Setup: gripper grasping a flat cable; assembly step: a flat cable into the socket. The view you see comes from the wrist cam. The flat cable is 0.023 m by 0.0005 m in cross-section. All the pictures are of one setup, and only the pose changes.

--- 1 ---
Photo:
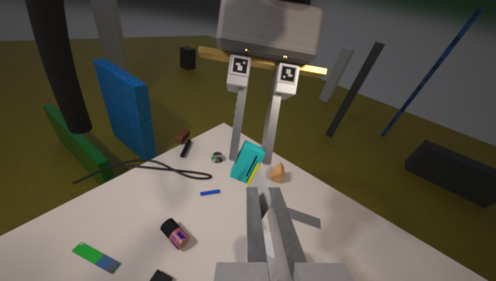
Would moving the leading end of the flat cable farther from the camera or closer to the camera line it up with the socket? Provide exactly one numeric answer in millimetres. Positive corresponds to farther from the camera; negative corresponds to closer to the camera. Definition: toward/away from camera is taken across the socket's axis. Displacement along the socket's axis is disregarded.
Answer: 0.0
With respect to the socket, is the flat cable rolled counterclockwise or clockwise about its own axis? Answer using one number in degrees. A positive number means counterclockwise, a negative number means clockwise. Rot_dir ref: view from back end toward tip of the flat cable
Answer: 0
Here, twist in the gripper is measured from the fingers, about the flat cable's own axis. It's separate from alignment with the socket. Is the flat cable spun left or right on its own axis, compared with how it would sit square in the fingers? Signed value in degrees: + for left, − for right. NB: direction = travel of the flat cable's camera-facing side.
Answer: -24

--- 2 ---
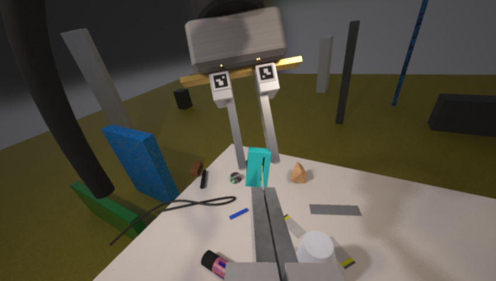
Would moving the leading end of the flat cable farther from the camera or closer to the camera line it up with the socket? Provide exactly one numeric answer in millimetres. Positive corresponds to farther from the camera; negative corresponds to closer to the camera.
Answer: -2.1
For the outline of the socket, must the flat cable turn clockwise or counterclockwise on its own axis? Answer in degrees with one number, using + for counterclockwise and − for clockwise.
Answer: -4
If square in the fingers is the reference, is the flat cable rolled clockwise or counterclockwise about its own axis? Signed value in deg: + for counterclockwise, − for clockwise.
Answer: 0

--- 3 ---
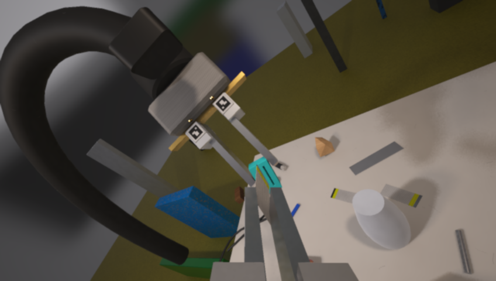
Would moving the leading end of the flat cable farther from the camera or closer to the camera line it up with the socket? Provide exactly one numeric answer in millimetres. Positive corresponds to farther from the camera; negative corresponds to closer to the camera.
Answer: 12.9
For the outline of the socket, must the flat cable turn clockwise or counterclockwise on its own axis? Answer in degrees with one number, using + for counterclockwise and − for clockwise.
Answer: 0
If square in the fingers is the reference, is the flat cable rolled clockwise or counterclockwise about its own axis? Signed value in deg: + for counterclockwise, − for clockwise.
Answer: 31

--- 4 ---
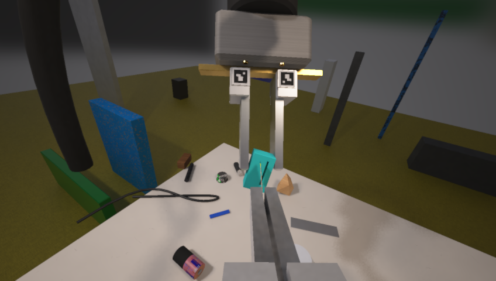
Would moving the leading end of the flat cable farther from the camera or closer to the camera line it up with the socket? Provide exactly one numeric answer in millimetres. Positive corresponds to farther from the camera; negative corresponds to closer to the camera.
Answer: 2.8
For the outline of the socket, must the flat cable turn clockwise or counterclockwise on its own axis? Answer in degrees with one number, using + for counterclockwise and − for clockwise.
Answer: -23
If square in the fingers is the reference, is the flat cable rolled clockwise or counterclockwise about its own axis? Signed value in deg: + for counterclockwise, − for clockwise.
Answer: 6

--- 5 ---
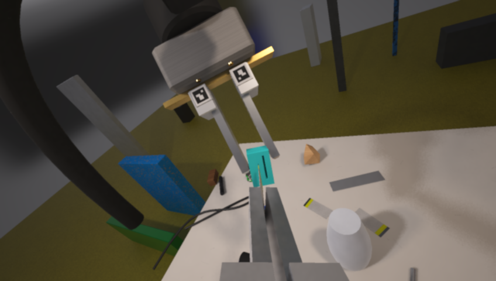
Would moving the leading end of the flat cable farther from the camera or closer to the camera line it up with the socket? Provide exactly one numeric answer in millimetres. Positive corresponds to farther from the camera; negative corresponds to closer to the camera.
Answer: -2.3
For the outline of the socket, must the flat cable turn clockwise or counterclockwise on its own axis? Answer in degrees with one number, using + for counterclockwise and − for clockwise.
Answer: 1
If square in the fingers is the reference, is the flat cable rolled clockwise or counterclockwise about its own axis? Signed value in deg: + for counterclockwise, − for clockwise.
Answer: 11

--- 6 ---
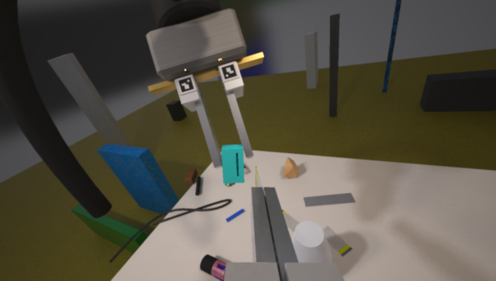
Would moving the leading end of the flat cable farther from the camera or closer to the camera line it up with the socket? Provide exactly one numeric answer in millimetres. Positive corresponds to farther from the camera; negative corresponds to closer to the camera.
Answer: -9.7
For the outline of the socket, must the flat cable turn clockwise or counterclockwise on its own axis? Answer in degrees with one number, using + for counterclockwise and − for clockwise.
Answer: 2
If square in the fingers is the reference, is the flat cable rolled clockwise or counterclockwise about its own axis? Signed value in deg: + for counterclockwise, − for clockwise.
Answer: 0

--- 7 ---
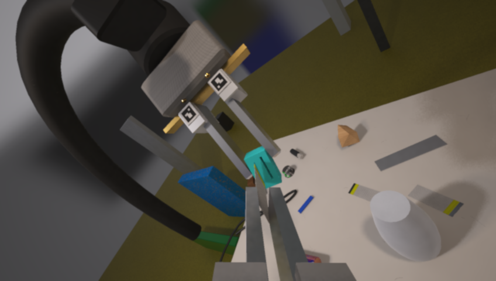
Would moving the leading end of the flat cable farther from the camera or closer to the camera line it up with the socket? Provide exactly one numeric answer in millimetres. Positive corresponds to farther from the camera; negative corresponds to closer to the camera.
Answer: -4.4
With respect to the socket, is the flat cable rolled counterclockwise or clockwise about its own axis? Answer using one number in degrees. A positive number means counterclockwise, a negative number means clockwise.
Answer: -4
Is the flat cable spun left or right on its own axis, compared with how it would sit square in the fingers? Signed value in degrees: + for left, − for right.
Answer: 26

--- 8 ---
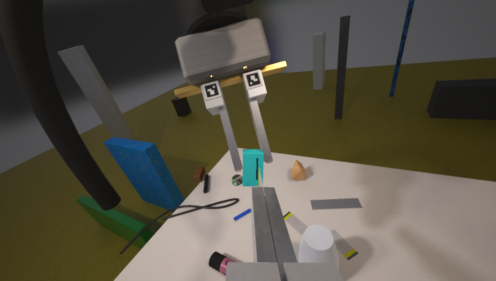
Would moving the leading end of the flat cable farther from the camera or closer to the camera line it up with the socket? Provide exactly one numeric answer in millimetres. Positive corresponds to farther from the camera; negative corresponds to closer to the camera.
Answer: 0.0
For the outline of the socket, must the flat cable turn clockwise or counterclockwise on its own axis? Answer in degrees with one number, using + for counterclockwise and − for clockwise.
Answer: 0
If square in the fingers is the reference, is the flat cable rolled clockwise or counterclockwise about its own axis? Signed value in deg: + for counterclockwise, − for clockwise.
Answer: 0
